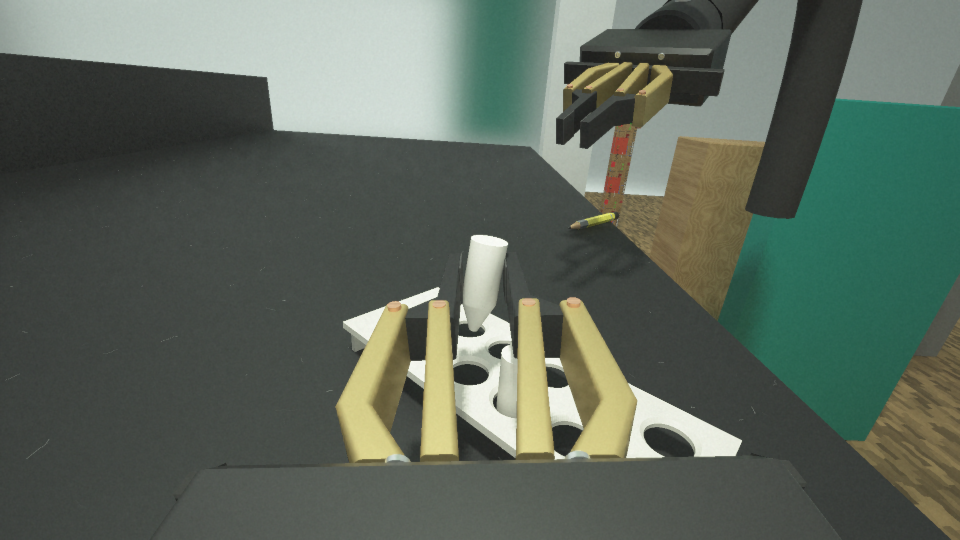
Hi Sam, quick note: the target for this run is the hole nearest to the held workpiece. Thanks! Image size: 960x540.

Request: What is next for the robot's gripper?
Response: Swing the held workpiece's rear end 5.9° to the left and 4.2° nearer to the camera, pivoting on its bottom. Then guide it straight in.

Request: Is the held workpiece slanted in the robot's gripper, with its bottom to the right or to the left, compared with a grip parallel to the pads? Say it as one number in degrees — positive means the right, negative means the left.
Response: -10.9
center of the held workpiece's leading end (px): [473, 329]
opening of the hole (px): [469, 369]
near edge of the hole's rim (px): [468, 382]
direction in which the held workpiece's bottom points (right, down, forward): [-0.17, 0.93, 0.32]
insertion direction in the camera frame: [-0.06, 0.92, 0.39]
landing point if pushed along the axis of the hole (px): [470, 370]
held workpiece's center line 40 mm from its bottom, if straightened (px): [478, 248]
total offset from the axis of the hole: 0.9 mm
